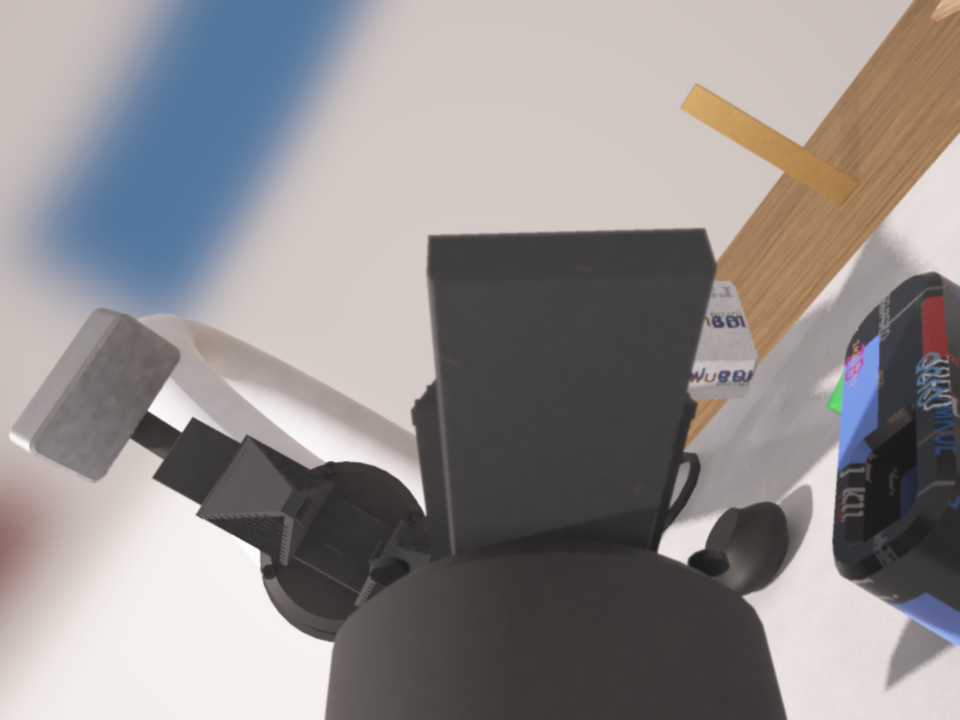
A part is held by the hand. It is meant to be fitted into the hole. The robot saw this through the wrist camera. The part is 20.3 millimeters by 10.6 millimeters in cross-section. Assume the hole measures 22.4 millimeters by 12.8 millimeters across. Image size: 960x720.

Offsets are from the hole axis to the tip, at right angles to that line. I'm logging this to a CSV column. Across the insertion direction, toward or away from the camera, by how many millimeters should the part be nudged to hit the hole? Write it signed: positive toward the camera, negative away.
12.3

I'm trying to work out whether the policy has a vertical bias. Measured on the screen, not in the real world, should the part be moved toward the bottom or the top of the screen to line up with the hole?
Bottom

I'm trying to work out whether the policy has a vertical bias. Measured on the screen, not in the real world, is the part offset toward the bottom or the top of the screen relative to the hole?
Top

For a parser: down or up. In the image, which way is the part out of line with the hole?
up

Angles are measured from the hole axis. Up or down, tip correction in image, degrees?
Down 32°

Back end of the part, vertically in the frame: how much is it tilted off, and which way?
32°, down
